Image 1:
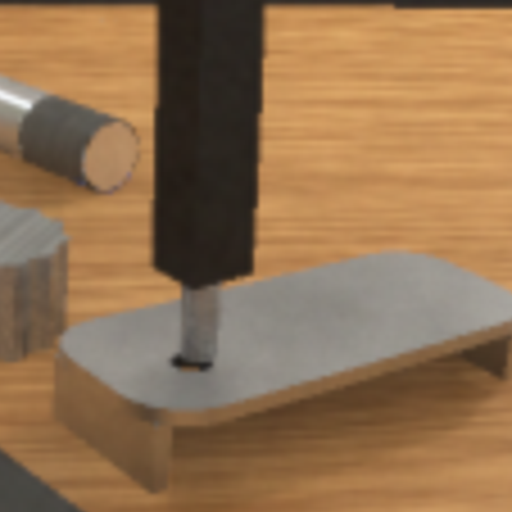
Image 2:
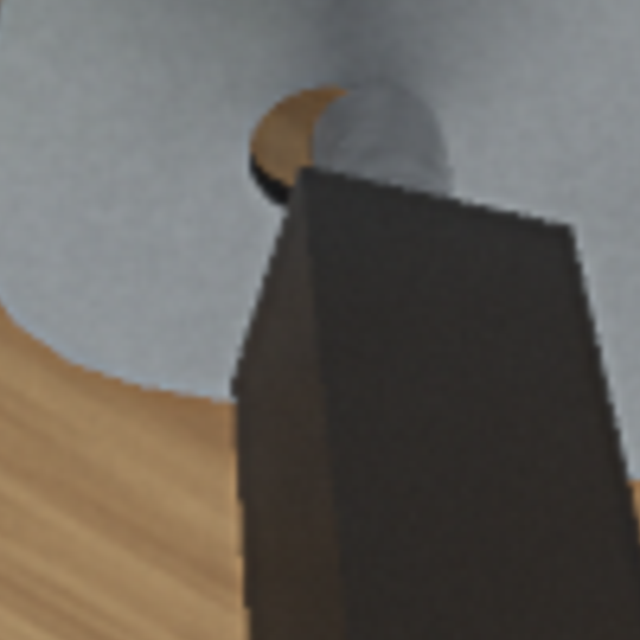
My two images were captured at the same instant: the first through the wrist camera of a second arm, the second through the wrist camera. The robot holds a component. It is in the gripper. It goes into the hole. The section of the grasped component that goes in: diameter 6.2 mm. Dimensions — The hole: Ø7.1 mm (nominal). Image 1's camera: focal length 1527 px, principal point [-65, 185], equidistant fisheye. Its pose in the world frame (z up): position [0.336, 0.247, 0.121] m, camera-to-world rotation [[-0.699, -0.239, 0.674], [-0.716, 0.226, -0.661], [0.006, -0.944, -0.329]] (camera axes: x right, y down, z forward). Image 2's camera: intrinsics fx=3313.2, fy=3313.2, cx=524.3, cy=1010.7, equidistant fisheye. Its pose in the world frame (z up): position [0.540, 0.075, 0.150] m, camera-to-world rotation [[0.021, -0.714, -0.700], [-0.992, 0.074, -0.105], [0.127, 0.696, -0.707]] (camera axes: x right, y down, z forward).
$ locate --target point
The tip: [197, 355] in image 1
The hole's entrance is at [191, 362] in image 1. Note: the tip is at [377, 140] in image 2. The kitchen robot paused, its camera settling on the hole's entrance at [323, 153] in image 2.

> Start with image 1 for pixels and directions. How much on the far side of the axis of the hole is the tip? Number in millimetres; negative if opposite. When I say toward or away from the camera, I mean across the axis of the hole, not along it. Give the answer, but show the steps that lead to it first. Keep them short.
Image 1: tip at [197, 355], hole at [191, 362]
Image 2: tip at [377, 140], hole at [323, 153]
Let g be the gap along the axis, d the offset away from image 1's camera, and s the offset to the right in image 1
s ≈ 0.9 mm
In image 1 it looks 1.2 mm out along the axis: 0.9 g + 0.43 d = 1.2
In image 2 it looks 2.5 mm across the axis (right is positive): 0.88 d + 0.47 s = 2.5
Solving: g = 0.2 mm, d = 2.4 mm
Answer: 2.4

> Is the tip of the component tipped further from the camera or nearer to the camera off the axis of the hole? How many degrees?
1 degree further

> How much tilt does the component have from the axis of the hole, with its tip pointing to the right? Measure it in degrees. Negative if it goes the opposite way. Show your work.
Tip at [197, 355]
50 mm back along its center line: [209, 53]
If it were straight, that would be at [218, 53]
The difference has a component of 8.9 px to the left
At about 6.63 px/mm, that's 8.9 / 6.63 = 1.3 mm
Its back end leans asin(1.3 / 50) = 1° that way, so its tip points to the right
Answer: 1
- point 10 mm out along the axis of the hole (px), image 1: [196, 305]
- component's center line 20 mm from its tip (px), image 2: [408, 368]
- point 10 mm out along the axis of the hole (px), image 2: [341, 263]
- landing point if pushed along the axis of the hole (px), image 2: [376, 138]
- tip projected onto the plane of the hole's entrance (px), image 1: [197, 356]
